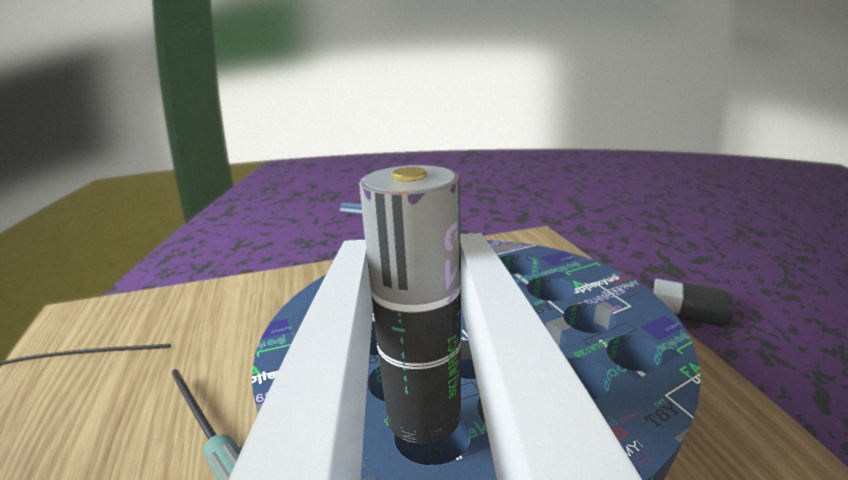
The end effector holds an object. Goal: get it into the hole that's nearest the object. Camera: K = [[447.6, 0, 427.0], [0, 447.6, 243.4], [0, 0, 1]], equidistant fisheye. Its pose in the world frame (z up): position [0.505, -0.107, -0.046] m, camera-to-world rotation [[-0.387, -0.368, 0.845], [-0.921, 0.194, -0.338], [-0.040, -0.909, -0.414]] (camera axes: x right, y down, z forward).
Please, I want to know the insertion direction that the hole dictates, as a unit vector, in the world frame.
[0.00, 0.00, -1.00]
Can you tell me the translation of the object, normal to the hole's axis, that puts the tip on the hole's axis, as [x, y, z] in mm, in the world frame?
[-1.1, -1.8, 0.0]
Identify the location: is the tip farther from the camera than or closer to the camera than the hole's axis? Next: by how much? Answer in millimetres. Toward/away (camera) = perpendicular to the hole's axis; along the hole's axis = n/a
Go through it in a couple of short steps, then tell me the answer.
Tip at (424, 417), hole at (432, 435)
Gap along the axis ≈ 8.0 mm
Pushed straight in, it lands at (425, 435)
Its miss has a component of 1.1 px farther from the camera
Scale that way ≈ 2.46 px/mm
Offset = 1.1 / 2.46 = 0.4 mm
So: farther, 0.4 mm
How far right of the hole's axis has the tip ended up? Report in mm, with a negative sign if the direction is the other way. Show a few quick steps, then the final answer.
Tip at (424, 417), hole at (432, 435)
Gap along the axis ≈ 8.0 mm
Pushed straight in, it lands at (425, 435)
Its miss has a component of 7.1 px left
Scale that way ≈ 3.36 px/mm
Offset = 7.1 / 3.36 = 2.1 mm
So: -2.1
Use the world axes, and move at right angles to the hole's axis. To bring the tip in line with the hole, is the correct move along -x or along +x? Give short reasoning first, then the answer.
Move right ≈ 2.1 mm, along [-0.35, -0.94, 0.00]
Move farther from the camera ≈ -0.4 mm, along [0.94, -0.35, 0.00]
x: 2.1 × -0.35 + -0.4 × 0.94 = -1.1 mm
So: -x
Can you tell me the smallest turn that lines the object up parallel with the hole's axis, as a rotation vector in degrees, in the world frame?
[0, 0, 0]
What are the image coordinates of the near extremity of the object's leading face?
(425, 444)
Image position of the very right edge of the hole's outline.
(470, 433)
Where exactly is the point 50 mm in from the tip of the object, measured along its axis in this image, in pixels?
(414, 262)
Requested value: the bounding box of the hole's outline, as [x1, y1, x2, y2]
[394, 409, 470, 465]
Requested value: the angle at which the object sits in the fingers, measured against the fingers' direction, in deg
90°
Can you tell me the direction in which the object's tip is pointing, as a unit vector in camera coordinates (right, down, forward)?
[0.04, 0.91, 0.41]
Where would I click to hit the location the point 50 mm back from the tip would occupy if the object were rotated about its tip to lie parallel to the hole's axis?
(414, 262)
